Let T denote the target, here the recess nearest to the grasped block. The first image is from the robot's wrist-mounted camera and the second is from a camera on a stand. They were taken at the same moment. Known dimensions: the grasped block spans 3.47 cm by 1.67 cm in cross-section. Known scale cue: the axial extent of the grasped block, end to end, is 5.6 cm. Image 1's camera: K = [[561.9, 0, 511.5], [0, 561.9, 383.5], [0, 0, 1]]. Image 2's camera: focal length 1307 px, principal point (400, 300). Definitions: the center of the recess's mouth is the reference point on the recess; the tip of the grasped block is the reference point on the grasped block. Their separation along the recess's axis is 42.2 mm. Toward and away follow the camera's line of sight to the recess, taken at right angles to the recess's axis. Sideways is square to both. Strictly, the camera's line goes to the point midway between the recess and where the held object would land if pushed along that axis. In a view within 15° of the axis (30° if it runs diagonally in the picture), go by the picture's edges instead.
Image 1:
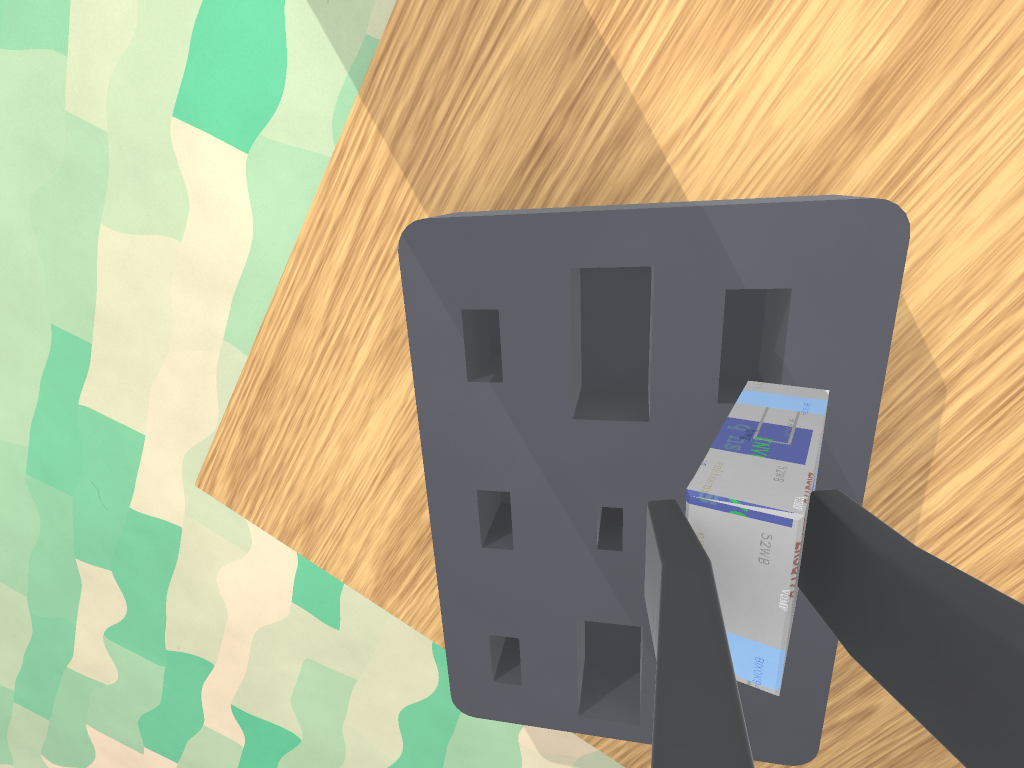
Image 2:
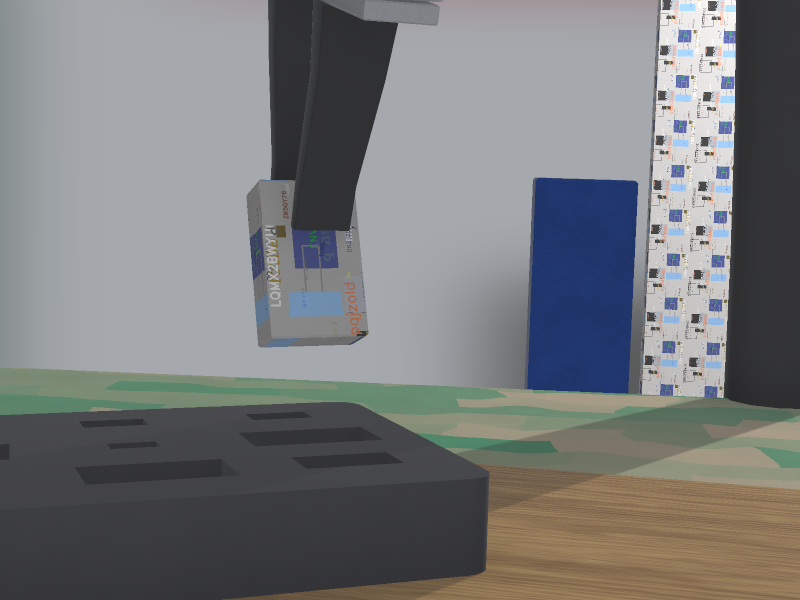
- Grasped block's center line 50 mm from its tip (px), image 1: (739, 576)

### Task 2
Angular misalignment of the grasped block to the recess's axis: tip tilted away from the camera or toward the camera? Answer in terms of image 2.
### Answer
Toward

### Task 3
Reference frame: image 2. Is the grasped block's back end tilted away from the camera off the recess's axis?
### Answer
Yes
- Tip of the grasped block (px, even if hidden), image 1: (779, 452)

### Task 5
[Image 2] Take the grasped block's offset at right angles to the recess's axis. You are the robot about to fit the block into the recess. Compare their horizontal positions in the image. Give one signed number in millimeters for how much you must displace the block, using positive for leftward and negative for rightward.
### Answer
-12.8 mm

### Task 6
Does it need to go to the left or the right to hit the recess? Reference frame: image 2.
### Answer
right
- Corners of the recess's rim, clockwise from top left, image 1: (725, 289), (792, 288), (778, 404), (717, 403)
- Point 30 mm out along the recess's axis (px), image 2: (349, 375)
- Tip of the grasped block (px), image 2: (313, 341)
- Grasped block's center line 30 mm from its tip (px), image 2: (306, 257)
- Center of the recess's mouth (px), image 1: (752, 348)
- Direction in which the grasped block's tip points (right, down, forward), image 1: [0.51, -0.32, 0.80]

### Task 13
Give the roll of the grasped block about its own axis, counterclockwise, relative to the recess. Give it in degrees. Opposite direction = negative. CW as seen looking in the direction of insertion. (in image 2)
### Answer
0.0
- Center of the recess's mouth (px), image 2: (347, 460)
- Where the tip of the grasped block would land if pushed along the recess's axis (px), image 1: (748, 390)
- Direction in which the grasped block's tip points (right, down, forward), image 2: [0.10, 0.97, -0.20]

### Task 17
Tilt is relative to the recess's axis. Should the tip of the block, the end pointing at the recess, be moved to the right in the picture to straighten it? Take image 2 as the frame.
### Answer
No
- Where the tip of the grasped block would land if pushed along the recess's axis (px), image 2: (310, 462)
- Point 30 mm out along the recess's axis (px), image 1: (775, 382)

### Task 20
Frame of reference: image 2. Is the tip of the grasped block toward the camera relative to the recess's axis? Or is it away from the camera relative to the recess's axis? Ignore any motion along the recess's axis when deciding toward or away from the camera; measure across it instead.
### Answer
Toward

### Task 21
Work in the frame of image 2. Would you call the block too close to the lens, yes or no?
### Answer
Yes

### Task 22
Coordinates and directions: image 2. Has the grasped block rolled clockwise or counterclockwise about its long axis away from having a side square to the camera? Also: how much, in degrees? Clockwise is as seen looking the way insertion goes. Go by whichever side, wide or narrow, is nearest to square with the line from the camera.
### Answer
Counterclockwise, 18.4°
